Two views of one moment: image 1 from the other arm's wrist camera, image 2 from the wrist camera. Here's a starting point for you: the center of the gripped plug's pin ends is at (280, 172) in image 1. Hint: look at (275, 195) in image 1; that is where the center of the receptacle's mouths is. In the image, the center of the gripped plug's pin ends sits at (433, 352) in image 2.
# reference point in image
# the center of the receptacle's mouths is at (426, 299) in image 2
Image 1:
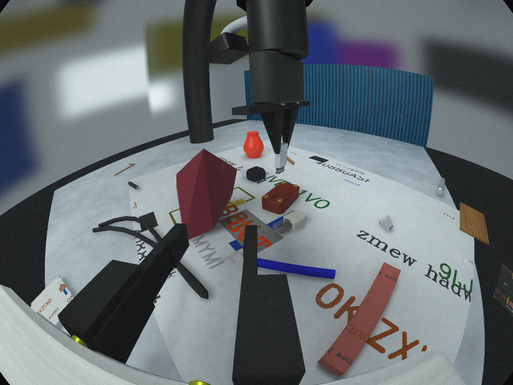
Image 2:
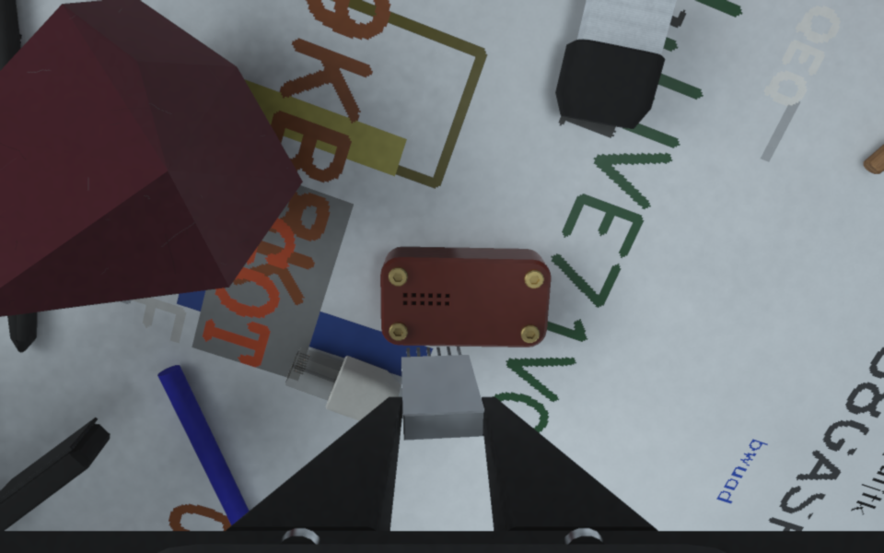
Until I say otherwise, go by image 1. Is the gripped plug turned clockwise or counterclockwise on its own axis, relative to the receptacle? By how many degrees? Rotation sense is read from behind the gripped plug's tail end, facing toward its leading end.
1° counterclockwise

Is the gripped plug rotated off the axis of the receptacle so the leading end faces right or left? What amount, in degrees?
4° left

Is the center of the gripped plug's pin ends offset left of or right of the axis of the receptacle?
Right

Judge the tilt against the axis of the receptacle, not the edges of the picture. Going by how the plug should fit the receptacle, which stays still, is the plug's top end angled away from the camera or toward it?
The top end is angled 3 degrees away from the camera.

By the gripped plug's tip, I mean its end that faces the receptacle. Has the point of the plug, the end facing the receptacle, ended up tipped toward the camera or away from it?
Toward the camera
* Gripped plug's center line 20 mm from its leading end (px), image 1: (281, 154)
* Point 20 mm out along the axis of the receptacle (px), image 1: (275, 179)
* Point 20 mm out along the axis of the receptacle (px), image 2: (424, 324)
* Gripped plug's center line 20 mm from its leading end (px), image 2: (439, 394)
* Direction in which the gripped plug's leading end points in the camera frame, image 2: [-0.08, -0.33, 0.94]
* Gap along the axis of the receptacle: 28.6 mm
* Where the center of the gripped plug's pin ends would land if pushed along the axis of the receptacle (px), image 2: (434, 312)
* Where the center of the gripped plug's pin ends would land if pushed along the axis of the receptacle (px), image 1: (279, 195)

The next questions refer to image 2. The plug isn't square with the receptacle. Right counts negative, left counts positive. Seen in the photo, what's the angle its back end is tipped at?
-5°

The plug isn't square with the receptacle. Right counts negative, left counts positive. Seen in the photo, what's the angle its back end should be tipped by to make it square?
5°

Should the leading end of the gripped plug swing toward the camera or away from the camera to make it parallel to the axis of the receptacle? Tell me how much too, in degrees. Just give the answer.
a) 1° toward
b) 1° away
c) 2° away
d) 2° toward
c
